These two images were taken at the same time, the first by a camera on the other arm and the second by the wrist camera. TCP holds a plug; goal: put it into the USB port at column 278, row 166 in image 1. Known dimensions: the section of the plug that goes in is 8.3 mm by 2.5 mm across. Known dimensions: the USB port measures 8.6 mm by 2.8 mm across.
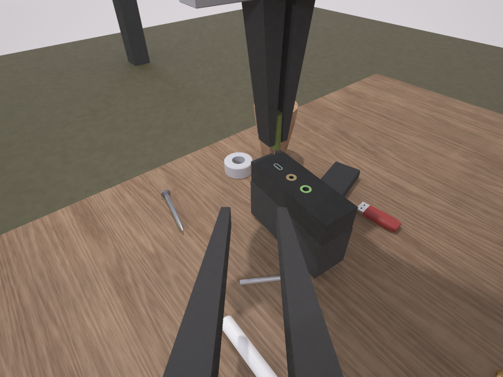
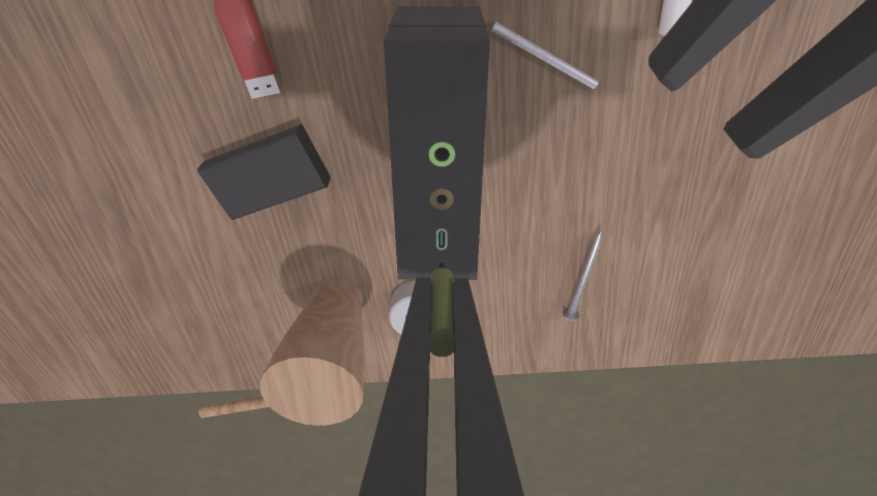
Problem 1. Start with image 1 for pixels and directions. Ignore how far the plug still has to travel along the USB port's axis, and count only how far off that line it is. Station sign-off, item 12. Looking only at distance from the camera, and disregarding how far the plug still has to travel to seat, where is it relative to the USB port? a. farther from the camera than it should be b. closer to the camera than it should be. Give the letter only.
a
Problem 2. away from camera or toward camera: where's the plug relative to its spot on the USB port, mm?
away from camera, 6 mm
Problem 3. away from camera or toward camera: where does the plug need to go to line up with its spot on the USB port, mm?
toward camera, 6 mm
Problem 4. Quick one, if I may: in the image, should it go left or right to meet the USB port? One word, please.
right
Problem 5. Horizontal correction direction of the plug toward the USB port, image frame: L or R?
R
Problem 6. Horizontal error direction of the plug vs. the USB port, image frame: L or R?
L
